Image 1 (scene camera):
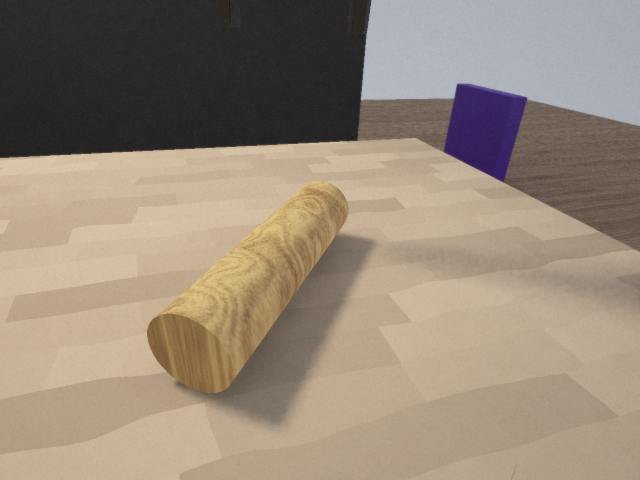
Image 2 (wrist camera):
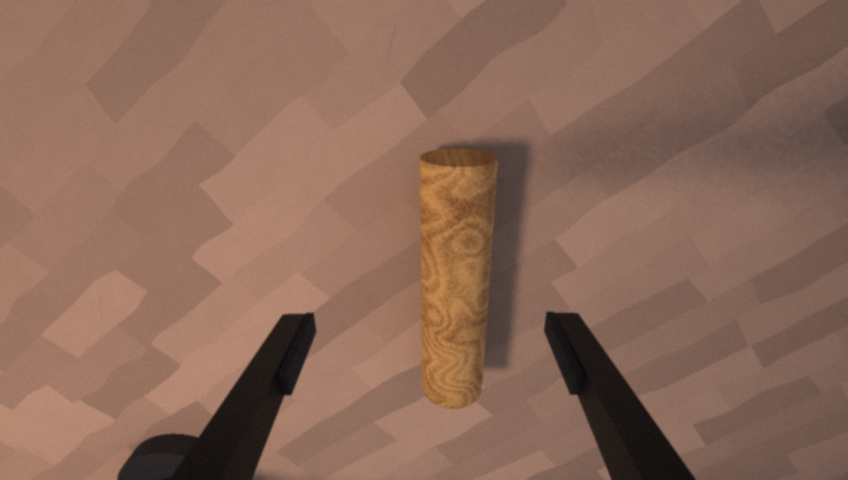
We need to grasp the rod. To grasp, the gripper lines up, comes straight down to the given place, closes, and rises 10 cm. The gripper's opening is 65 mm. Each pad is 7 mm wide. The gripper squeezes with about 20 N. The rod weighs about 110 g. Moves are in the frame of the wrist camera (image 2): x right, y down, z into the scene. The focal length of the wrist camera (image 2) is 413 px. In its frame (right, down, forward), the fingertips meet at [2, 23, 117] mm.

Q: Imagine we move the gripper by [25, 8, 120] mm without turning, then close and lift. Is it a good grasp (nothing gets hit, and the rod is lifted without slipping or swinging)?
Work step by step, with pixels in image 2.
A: Open fingertips: [413, 293] and [526, 293]
Their height above the table: 24 mm
Way in: clear.
The fingers overlap it by 16 mm from their tips.
Width at the pads: 37 mm
Once gripped, the pads press on it about 15° from head-on.
Weight: about 110 g
Center of mass: [454, 286], 2 mm horizontally from the middle of where it's gripped
The pads can hold that.
Answer: Yes

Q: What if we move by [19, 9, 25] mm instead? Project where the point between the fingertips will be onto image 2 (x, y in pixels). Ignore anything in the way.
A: [483, 331]

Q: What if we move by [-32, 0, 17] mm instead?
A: [331, 310]

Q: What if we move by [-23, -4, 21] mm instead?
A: [361, 296]

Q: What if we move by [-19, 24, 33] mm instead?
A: [375, 368]

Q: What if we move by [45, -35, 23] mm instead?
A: [561, 204]

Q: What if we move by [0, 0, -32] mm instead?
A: [431, 352]

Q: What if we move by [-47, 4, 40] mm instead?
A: [304, 310]
